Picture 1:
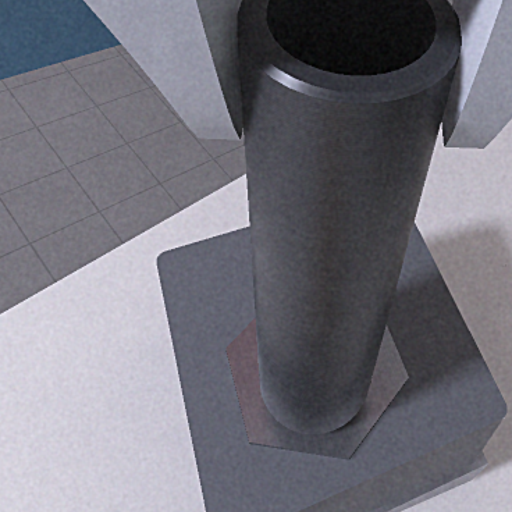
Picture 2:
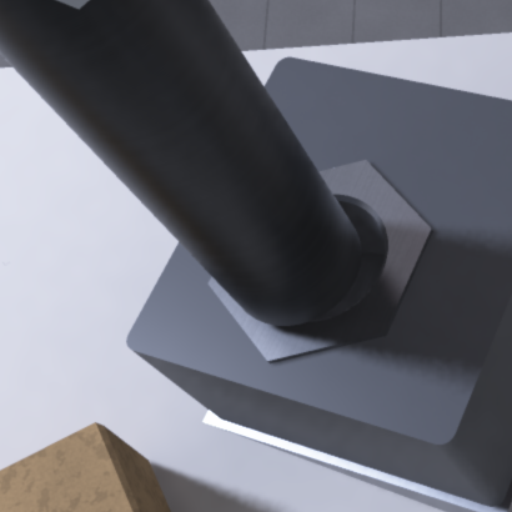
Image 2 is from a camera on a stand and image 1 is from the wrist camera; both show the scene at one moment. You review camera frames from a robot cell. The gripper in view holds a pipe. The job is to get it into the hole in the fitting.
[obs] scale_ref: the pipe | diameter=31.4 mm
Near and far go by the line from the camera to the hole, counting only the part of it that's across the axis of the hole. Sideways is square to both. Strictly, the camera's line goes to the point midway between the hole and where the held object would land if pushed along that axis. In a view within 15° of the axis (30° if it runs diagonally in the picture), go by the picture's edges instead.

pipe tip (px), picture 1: (315, 375)
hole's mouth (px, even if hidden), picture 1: (317, 362)
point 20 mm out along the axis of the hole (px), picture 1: (317, 334)
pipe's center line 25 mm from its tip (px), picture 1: (319, 338)
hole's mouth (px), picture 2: (318, 256)
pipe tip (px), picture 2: (295, 263)
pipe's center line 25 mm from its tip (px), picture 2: (254, 210)
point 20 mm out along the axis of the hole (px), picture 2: (285, 213)
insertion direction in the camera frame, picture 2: [0.19, 0.47, 0.87]
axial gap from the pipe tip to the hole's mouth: 4.4 mm
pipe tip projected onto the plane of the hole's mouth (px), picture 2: (302, 271)
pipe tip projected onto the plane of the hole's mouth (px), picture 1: (315, 380)
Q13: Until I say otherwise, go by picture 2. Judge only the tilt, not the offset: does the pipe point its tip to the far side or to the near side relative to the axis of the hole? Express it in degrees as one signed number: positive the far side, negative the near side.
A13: 2
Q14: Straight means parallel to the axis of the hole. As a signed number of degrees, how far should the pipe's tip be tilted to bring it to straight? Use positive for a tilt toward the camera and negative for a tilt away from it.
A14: +2°
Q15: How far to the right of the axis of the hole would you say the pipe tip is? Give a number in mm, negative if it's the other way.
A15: -5.1
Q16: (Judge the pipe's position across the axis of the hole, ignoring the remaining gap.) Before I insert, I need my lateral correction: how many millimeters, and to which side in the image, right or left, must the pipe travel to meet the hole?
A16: 5.1 mm, right
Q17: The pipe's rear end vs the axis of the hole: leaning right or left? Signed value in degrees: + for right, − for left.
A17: 1
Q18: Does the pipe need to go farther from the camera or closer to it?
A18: Farther from the camera, by 0.8 mm.
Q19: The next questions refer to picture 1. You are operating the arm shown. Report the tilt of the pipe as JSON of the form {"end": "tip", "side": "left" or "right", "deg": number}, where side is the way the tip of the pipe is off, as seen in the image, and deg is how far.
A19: {"end": "tip", "side": "left", "deg": 2}
